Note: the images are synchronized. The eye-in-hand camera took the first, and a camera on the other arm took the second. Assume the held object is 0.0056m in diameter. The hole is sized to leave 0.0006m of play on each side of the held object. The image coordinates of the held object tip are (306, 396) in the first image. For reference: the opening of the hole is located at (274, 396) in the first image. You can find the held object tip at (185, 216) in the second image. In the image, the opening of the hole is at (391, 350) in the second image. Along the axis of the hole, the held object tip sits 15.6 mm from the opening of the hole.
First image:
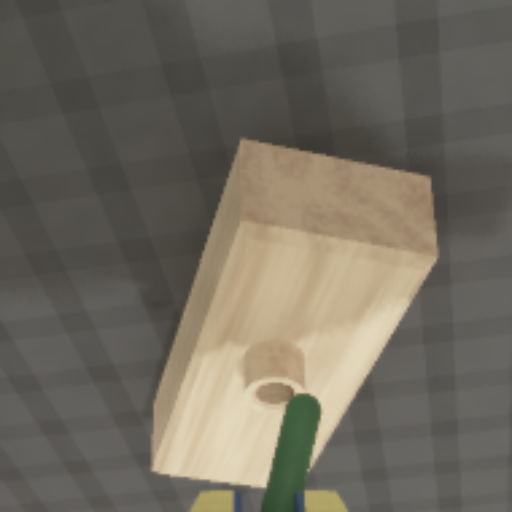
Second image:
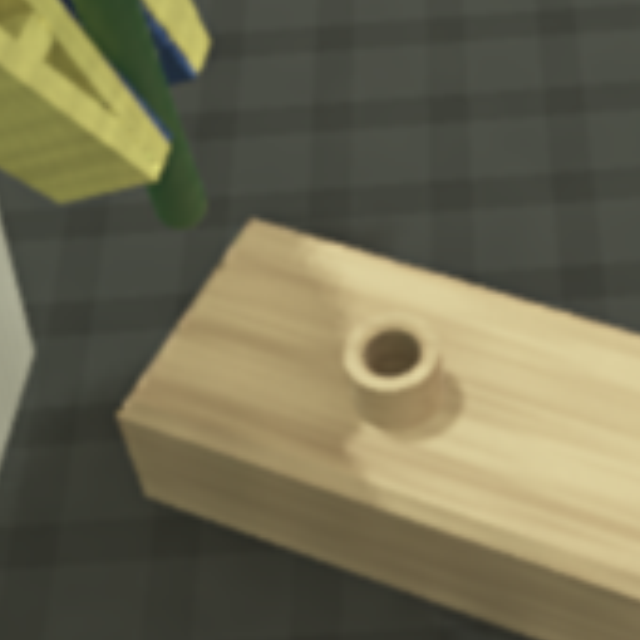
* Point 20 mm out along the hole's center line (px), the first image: (276, 494)
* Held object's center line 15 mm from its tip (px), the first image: (286, 482)
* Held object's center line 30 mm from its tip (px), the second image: (130, 68)
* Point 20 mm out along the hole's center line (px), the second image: (372, 234)
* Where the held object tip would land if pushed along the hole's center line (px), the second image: (209, 304)
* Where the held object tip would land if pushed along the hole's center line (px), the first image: (304, 314)
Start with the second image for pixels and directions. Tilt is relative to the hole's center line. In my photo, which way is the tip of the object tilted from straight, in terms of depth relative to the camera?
Away from the camera
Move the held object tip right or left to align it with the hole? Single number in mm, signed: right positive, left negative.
19.0
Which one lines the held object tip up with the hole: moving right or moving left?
Right
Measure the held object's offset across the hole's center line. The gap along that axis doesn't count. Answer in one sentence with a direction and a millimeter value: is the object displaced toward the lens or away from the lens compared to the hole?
It is displaced 12.6 mm away from the lens.
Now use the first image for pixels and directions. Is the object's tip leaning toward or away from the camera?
It's leaning toward the camera.
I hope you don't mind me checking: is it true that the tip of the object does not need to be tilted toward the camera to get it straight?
Yes
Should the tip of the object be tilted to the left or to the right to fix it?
The tip should be tilted to the left.
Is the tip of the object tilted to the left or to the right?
The tip is tilted to the right.
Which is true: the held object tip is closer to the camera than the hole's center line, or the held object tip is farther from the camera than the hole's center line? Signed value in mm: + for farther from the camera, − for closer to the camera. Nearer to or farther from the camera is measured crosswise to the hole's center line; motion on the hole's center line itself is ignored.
-22.2
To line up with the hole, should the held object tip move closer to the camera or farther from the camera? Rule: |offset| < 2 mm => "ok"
Farther
